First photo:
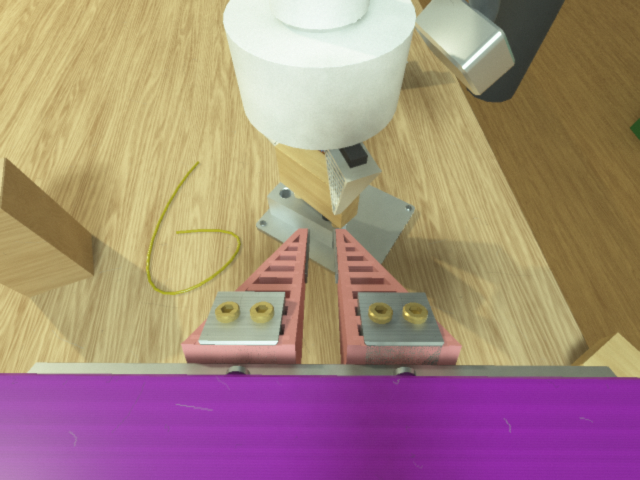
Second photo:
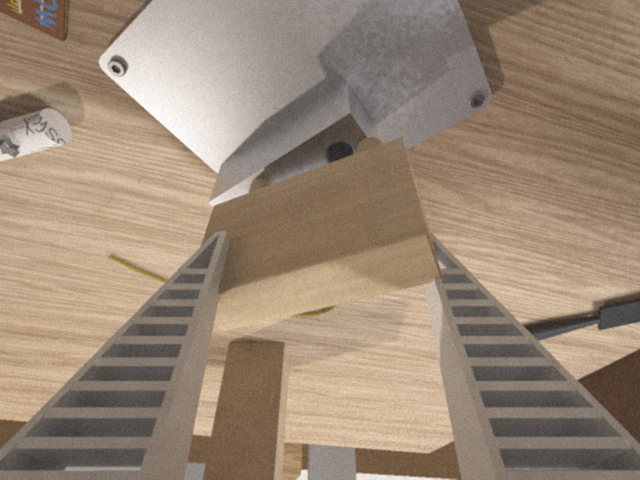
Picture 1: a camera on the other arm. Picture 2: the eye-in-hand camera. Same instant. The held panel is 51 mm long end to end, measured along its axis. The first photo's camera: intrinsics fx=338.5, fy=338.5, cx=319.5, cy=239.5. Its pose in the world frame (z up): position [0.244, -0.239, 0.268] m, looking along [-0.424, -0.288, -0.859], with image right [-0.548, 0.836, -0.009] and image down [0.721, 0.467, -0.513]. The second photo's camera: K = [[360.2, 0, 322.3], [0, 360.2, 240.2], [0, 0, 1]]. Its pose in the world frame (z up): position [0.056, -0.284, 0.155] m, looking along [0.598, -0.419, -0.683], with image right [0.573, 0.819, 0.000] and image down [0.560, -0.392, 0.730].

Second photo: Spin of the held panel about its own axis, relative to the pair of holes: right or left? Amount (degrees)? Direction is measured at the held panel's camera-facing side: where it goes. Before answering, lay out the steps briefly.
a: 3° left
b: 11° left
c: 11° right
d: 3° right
Across its leading end, its midline runs from (252, 191) to (382, 143)
Matched to the pair of holes, that would run from (260, 199) to (376, 131)
So it's rolled about 11° right
=> c
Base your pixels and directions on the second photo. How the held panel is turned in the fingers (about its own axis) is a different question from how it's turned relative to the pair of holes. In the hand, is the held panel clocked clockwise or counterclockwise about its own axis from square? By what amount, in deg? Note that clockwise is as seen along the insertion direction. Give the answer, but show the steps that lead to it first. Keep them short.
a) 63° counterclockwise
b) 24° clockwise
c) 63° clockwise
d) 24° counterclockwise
Across its leading end, its midline runs from (252, 191) to (382, 143)
Square in the fingers, that would run from (241, 168) to (385, 169)
So it's rolled about 24° counterclockwise
=> d
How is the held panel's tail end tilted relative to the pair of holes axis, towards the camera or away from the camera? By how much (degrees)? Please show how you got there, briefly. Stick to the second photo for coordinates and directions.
Leading end at (313, 168)
50 mm back along its center line: (307, 287)
If it were straight, that would be at (310, 287)
The difference has a component of 0.0 px towards the camera
At about 2.36 px/mm, that's 0.0 / 2.36 = 0.0 mm
Its tail end leans asin(0.0 / 50) = 0° that way
=> 0°
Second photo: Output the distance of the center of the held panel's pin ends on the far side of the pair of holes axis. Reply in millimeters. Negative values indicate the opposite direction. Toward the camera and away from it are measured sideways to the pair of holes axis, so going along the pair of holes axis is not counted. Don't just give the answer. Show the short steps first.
The second photo: leading end at (313, 168), pair of holes at (291, 183)
The first photo: leading end at (317, 208), pair of holes at (306, 204)
Let g be the gap along the axis, d the offset away from the second photo's camera, and s the offset to the right in the second photo
s ≈ 7.3 mm
In the second photo it looks -5.8 mm out along the axis: 0.62 g + 0.79 d - 0.04 s = -5.8
In the first photo it looks 8.7 mm across the axis (right is positive): -0.98 d + 0.21 s = 8.7
Solving: g = 0.4 mm, d = -7.3 mm
=> -7.3
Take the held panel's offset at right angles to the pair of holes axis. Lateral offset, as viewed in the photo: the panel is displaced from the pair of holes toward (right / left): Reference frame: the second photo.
Right
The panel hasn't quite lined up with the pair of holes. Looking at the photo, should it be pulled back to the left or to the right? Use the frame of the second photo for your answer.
It should be pulled back to the left.
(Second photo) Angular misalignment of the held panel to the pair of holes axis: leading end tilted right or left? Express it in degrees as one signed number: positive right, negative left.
1
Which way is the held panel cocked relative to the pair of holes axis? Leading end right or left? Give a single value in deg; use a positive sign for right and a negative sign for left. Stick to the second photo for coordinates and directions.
1
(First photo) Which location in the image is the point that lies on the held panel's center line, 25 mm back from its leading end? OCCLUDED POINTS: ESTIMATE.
(317, 188)
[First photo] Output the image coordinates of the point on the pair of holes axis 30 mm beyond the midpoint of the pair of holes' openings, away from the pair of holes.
(304, 179)
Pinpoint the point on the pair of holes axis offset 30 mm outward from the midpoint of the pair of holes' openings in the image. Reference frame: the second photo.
(286, 245)
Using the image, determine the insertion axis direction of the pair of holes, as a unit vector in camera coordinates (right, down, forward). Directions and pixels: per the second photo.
[0.00, -0.73, 0.68]
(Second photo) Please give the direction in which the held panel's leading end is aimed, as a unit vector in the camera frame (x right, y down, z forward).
[0.01, -0.73, 0.68]
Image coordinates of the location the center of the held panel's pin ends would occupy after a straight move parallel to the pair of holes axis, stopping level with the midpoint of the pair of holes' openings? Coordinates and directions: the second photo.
(313, 168)
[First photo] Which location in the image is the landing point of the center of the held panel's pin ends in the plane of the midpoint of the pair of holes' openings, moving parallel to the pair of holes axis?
(317, 209)
